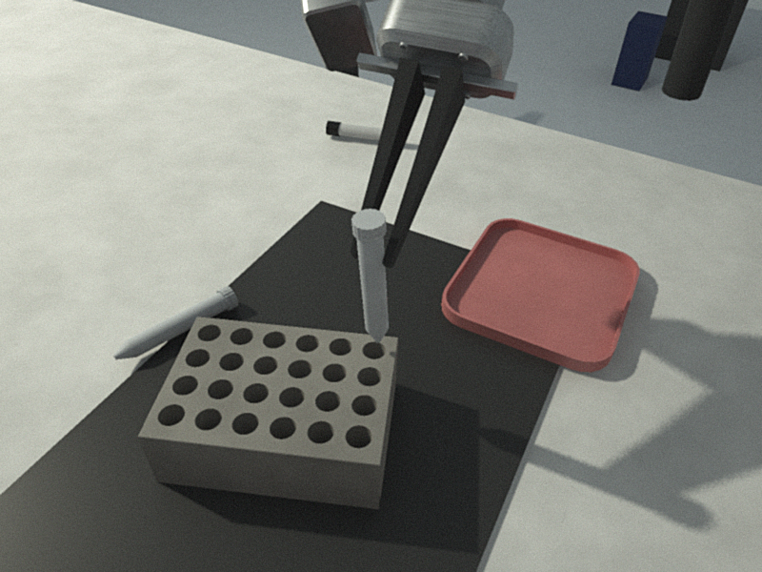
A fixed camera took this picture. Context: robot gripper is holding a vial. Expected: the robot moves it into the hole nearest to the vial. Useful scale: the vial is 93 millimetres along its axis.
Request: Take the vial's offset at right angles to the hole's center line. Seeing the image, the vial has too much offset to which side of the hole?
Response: The right
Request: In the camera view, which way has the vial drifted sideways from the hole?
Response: To the right
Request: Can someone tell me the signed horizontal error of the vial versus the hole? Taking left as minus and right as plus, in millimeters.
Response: +2.3 mm
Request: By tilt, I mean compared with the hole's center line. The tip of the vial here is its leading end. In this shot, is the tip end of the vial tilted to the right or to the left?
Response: It's tilted to the right.
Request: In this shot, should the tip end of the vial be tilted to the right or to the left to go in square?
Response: It should be tilted to the left.
